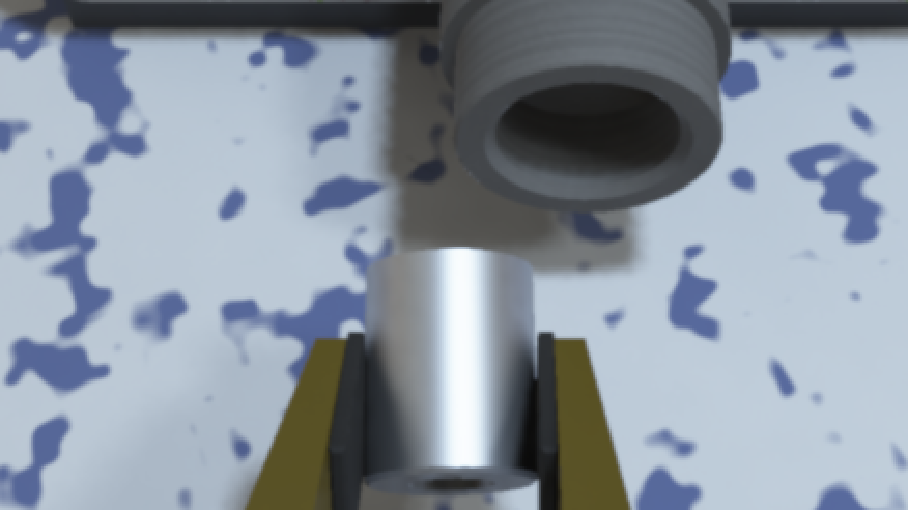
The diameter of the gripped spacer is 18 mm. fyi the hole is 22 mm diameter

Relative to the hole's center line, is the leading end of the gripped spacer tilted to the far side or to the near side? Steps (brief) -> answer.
If it were straight, the gripped spacer would be seen about 61° from end-on
It's seen about 75° from end-on
Its rear end leans 75 - 61 = 14° to the far side, so its leading end points to the near side
Answer: Near side
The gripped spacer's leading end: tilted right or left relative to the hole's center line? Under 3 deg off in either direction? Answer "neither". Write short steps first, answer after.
Leading end at (449, 271)
20 mm back along its center line: (451, 462)
If it were straight, that would be at (444, 448)
The difference has a component of 5.0 px right
At about 9.89 px/mm, that's 5.0 / 9.89 = 0.5 mm
Its rear end leans asin(0.5 / 20) = 1° that way, so its leading end points left
Answer: neither
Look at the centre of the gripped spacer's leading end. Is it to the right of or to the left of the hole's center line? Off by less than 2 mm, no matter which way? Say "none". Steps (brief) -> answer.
Leading end at (449, 271), hole at (588, 144)
Gap along the axis ≈ 19.6 mm
Pushed straight in, it lands at (453, 121)
Its miss has a component of 134.6 px left
Scale that way ≈ 8.59 px/mm
Offset = 134.6 / 8.59 = 15.7 mm
Answer: Left
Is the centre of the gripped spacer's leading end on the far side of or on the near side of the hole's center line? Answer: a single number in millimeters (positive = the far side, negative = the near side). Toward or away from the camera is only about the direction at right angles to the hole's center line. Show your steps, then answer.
Leading end at (449, 271), hole at (588, 144)
Gap along the axis ≈ 19.6 mm
Pushed straight in, it lands at (453, 121)
Its miss has a component of 22.7 px to the near side
Scale that way ≈ 4.86 px/mm
Offset = 22.7 / 4.86 = 4.7 mm
Answer: -4.7
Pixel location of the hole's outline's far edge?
(585, 193)
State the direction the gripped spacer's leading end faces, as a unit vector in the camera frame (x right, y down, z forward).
[-0.03, -0.91, 0.41]
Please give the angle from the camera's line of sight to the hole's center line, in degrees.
56
